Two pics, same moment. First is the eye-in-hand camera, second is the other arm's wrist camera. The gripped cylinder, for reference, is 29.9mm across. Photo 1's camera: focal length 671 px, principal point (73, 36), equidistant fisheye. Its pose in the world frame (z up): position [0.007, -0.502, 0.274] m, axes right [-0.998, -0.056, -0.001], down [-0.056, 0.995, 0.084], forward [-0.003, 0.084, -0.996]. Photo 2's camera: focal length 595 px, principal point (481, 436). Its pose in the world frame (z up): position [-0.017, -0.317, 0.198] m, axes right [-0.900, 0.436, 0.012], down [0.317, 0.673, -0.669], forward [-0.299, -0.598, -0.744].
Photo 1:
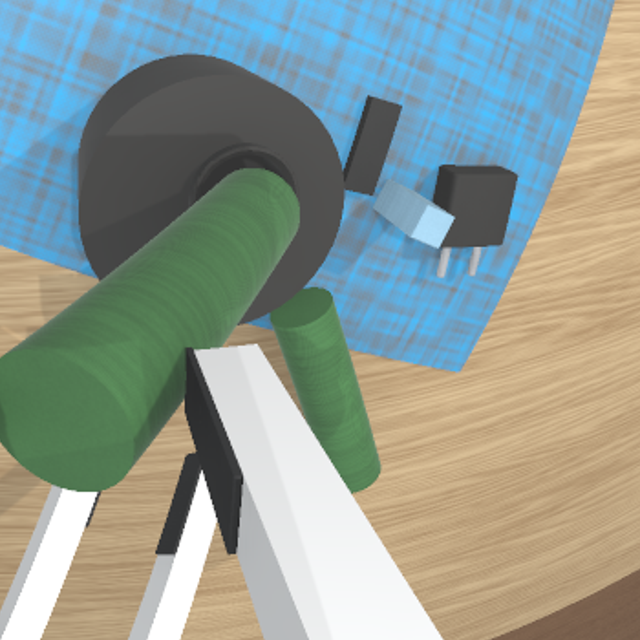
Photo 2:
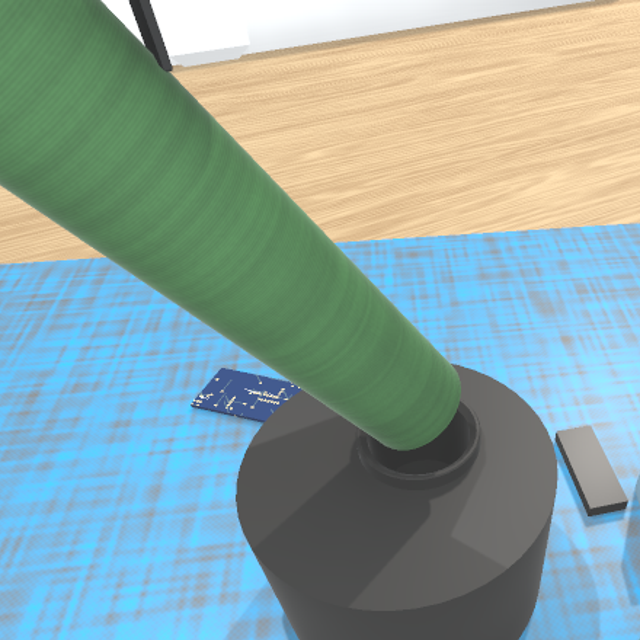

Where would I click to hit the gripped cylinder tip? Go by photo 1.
(254, 213)

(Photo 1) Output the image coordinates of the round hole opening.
(246, 201)

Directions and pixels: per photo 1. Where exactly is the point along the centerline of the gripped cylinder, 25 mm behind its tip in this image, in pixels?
(230, 240)

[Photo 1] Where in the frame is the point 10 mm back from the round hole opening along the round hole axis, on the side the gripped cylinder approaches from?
(253, 210)

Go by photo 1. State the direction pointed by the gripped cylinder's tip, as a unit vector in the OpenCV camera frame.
[0.51, -0.08, 0.86]

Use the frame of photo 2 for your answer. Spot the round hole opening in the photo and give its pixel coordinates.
(418, 429)

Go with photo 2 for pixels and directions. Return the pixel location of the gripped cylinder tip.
(414, 401)

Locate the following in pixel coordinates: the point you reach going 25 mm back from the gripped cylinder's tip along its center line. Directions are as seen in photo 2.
(362, 358)

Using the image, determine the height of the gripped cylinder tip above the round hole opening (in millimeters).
12.0 mm

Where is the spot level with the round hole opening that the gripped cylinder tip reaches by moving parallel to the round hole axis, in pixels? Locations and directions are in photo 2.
(417, 430)

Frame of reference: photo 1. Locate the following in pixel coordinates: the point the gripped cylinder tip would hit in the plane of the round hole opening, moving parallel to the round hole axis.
(245, 201)

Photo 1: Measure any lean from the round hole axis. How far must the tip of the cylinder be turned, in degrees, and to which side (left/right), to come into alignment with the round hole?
30 degrees, left

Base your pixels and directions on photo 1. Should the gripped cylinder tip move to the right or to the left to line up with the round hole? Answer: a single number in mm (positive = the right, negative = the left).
0.4

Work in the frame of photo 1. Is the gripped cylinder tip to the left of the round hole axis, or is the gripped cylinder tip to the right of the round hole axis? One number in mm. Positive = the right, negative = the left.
-0.4

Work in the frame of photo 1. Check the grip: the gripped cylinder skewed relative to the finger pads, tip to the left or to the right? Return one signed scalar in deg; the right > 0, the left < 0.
30
